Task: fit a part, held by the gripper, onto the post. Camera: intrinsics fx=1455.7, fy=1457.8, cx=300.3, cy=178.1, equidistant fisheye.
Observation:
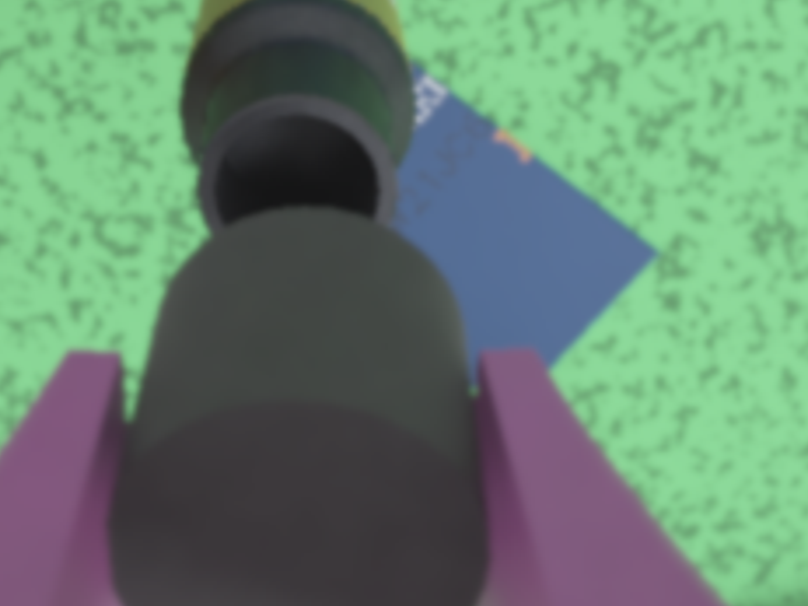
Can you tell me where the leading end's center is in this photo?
(309, 346)

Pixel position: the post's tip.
(297, 192)

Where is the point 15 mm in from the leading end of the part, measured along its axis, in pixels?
(301, 473)

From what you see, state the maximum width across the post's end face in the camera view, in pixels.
203 px

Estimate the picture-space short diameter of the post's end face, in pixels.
186 px

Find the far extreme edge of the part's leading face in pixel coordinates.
(309, 473)

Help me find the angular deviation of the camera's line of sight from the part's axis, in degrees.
31°

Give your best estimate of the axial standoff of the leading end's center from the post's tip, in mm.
20 mm

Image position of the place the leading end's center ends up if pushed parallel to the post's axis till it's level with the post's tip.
(308, 228)

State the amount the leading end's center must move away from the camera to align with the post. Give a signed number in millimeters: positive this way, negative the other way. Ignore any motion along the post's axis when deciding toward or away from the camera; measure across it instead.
-3
